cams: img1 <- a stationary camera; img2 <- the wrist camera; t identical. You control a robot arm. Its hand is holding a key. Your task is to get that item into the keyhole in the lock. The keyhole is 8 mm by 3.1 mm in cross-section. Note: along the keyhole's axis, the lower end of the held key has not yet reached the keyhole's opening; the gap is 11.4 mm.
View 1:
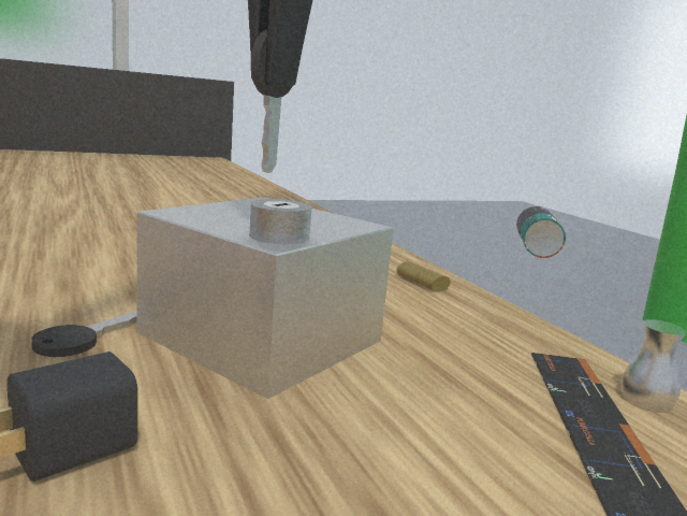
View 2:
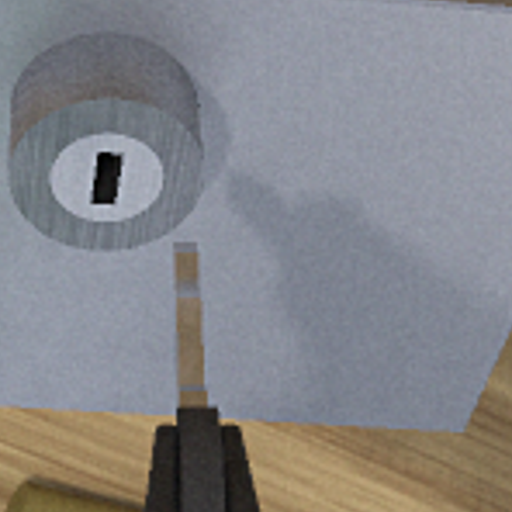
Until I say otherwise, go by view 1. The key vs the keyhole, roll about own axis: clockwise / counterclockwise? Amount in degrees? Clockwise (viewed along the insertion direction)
Counterclockwise, 7 degrees

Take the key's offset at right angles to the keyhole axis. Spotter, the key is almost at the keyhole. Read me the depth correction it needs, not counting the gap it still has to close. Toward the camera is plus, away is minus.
+6.1 mm

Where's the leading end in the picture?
[267, 172]

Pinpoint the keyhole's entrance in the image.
[281, 204]

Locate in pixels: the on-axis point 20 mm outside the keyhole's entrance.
[284, 153]

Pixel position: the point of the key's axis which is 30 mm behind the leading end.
[273, 93]

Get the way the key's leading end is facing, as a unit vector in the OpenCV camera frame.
[-0.11, 0.96, 0.27]

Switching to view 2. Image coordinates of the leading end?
[184, 249]

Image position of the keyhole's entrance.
[106, 178]

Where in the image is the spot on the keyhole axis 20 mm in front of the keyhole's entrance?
[111, 296]

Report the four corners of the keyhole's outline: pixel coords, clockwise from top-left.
[97, 151], [123, 153], [115, 204], [90, 203]

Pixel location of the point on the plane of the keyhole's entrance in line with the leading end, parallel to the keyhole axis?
[178, 184]

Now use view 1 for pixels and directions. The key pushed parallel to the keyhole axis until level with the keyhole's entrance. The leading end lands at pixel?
[265, 200]

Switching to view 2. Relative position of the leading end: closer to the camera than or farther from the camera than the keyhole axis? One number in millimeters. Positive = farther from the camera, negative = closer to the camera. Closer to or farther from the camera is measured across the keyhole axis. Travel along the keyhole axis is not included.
1.7

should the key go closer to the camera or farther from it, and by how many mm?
closer to the camera, 1.7 mm
